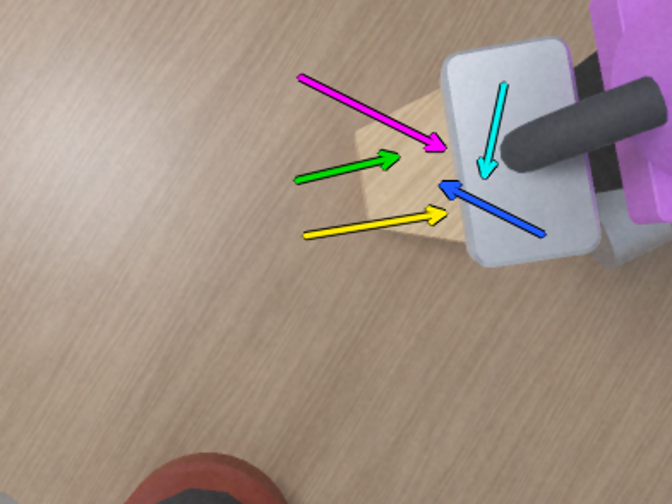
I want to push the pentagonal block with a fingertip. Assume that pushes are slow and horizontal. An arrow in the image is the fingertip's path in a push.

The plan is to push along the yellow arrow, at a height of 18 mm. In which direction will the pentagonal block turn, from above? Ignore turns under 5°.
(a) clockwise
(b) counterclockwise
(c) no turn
b
